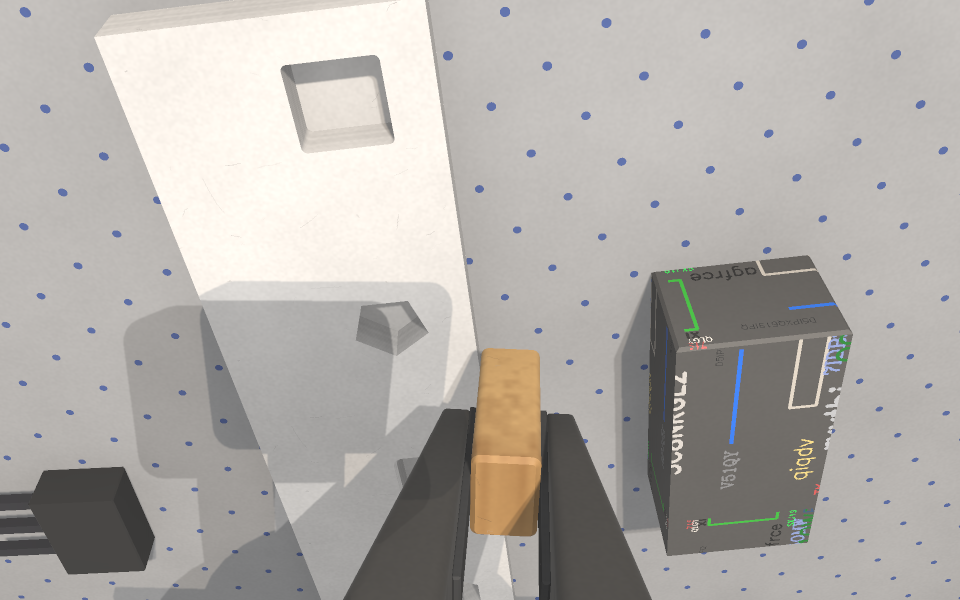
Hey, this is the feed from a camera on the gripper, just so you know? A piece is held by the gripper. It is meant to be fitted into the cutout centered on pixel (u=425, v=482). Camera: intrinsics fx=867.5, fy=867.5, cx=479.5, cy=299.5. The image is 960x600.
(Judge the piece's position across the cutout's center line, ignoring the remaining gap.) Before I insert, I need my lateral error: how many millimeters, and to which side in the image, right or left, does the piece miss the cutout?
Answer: 16 mm, right

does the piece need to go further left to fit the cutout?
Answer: yes

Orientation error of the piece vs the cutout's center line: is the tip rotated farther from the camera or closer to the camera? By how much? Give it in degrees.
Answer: Farther, 11°

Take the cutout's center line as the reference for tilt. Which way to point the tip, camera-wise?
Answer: Toward the camera.

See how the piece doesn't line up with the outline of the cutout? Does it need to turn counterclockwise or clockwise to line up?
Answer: counterclockwise

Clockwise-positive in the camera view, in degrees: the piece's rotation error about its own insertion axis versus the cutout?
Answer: 7°

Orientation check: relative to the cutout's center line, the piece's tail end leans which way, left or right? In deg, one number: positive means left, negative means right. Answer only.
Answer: 5

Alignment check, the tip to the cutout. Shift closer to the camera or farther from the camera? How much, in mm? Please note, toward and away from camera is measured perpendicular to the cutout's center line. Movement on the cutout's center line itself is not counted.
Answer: Farther, 37 mm

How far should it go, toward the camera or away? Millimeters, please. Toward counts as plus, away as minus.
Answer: -37 mm
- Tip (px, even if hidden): (509, 383)
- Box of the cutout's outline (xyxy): [395, 456, 454, 507]
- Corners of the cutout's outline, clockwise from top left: (395, 461), (445, 456), (454, 502), (407, 507)
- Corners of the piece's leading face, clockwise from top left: (486, 349), (535, 351), (531, 415), (484, 413)
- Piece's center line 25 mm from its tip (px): (505, 478)
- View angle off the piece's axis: 34°
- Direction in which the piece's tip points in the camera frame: [0.05, -0.48, 0.88]
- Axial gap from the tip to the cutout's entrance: 9 mm
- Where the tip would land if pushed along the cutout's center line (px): (506, 347)
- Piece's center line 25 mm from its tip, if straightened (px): (520, 500)
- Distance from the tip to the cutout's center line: 41 mm
